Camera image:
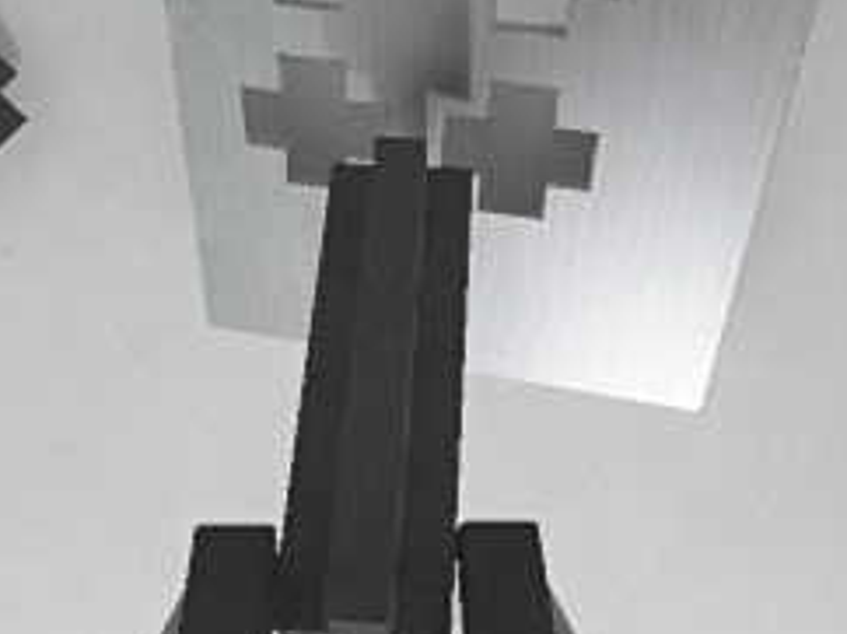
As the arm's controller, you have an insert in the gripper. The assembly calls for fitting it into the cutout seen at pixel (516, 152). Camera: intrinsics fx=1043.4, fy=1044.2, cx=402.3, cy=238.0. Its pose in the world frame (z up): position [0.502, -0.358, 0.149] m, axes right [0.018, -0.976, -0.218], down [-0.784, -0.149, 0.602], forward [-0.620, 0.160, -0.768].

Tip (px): (403, 177)
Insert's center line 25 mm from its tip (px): (390, 328)
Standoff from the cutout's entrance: 10 mm
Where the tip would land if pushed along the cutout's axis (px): (418, 140)
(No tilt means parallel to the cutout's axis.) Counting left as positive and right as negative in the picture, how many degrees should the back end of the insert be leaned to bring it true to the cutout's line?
12°
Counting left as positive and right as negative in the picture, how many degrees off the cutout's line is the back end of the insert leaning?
-12°
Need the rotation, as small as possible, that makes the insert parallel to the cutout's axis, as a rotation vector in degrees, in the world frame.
[-8, 19, 0]
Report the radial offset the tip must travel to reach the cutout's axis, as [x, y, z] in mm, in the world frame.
[0.2, -15.3, 0.0]
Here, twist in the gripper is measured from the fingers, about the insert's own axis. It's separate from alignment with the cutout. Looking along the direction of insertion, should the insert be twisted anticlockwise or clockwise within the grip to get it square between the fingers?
clockwise
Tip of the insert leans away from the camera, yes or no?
No
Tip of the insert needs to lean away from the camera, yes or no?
Yes
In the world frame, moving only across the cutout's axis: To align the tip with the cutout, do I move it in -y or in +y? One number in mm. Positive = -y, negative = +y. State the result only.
15
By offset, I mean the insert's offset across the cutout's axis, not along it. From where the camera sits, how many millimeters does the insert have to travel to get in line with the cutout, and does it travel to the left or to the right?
15 mm, to the right
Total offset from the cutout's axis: 15 mm
